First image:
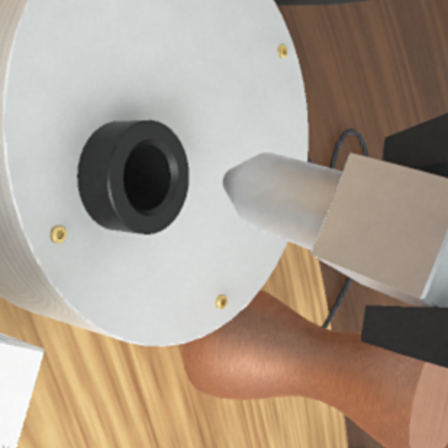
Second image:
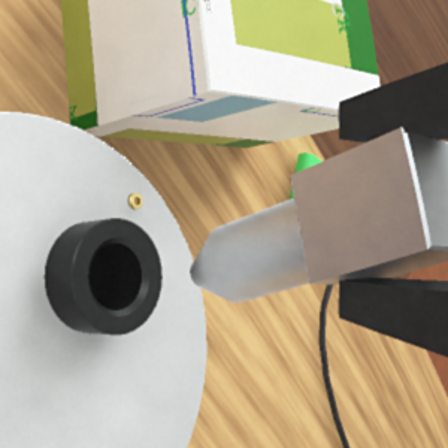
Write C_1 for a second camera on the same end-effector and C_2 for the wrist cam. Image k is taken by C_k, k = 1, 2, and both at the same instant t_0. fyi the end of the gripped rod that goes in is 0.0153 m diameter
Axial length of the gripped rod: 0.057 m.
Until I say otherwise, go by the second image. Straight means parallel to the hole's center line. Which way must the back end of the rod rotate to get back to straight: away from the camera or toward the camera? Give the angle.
Toward the camera, 3°

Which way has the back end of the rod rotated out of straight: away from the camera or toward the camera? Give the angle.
Away from the camera, 3°

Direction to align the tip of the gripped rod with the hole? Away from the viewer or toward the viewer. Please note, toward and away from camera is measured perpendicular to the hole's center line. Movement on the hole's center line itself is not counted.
Toward

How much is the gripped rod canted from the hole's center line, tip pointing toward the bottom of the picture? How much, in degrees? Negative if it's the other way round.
+11

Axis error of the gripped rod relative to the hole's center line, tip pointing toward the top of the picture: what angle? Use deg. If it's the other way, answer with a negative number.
-11

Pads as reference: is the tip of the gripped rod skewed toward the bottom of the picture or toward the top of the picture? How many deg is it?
Down, 16 deg

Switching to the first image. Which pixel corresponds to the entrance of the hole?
(151, 177)

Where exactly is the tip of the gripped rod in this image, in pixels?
(231, 180)

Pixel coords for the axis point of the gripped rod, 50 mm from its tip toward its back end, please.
(432, 247)

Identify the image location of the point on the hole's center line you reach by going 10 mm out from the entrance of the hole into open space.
(182, 179)

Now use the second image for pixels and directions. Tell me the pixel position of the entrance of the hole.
(119, 276)

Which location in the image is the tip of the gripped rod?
(199, 274)

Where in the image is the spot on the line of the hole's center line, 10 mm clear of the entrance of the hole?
(147, 275)

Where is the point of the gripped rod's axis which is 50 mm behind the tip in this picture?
(408, 204)

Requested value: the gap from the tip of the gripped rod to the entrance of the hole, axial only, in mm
25.5 mm

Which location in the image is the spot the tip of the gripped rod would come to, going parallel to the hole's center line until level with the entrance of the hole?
(123, 276)

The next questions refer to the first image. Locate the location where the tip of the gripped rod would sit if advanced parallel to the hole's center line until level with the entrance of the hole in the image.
(148, 176)
